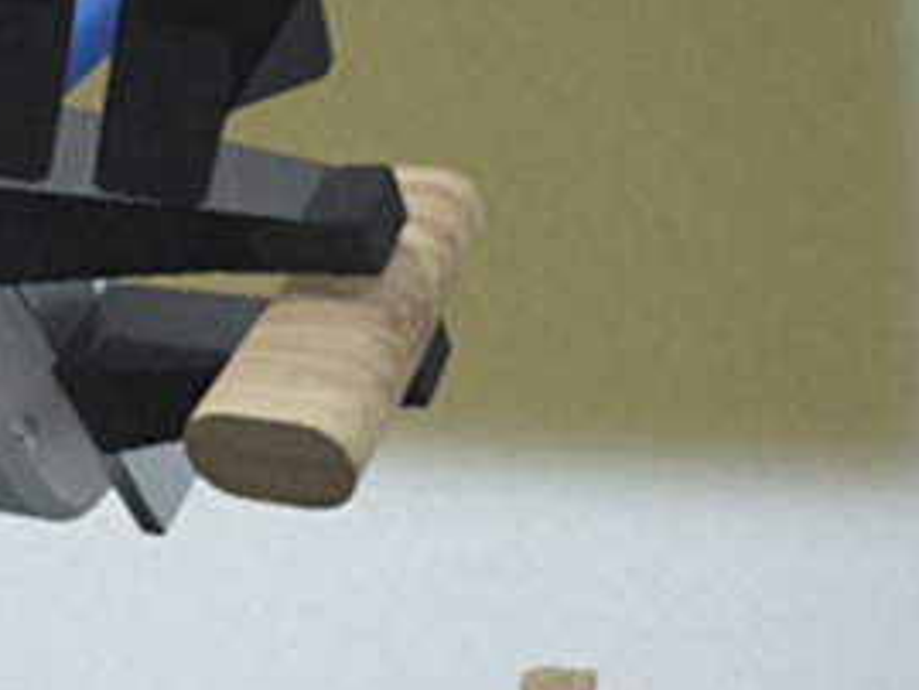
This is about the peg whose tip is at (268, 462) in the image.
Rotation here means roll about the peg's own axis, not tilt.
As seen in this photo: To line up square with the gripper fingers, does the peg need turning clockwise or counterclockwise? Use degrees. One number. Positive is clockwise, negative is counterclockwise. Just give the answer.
-7

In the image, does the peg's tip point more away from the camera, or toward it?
Toward
